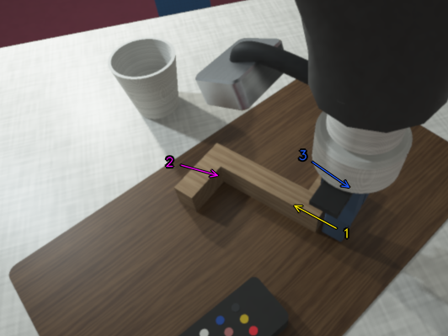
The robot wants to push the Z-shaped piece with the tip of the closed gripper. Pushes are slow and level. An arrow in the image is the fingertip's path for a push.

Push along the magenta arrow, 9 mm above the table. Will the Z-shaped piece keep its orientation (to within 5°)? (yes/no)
yes
